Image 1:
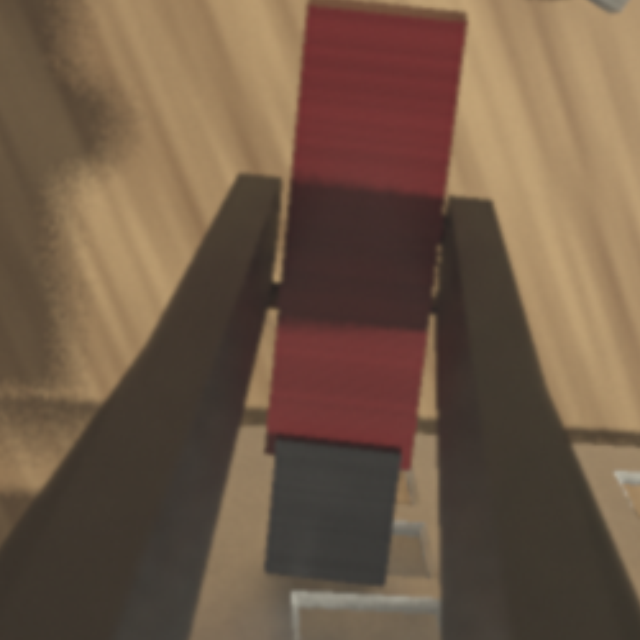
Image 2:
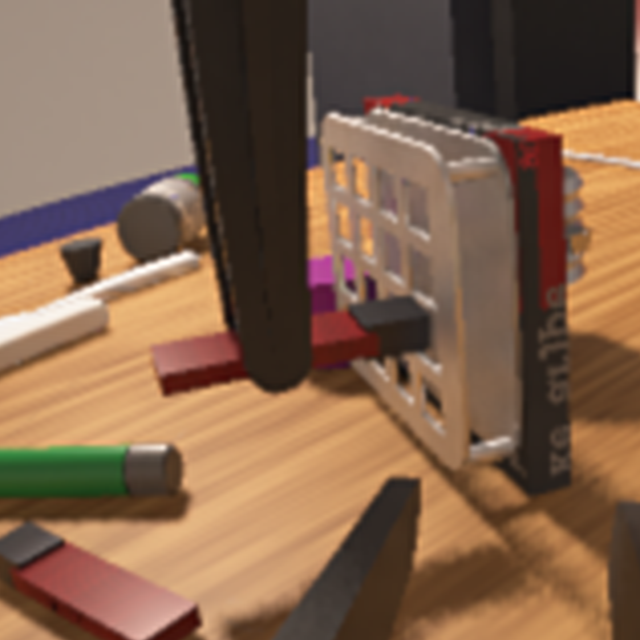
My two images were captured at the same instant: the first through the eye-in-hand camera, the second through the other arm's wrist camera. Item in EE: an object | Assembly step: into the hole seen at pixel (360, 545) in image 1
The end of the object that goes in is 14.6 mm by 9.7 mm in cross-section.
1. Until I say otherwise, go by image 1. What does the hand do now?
Roll the object 6 deg anticlockwise, as seen from its tail end. Move the object 4 mm to the right and 8 mm away from the viewer. Then push it straight in.
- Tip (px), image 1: (326, 559)
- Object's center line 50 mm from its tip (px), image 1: (370, 167)
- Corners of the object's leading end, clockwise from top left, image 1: (273, 532), (383, 545), (382, 587), (266, 573)
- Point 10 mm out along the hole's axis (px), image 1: (368, 474)
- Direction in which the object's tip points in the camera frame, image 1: [-0.10, 0.95, 0.28]
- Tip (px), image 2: (422, 321)
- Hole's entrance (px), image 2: (425, 340)
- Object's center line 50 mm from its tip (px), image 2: (228, 356)
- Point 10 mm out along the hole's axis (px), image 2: (389, 348)
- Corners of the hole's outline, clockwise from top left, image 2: (412, 311), (435, 328), (438, 371), (416, 352)
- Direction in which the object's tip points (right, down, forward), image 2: [0.91, -0.21, 0.36]
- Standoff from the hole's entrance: 2 mm
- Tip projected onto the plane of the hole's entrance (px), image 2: (430, 319)
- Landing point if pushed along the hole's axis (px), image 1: (324, 575)
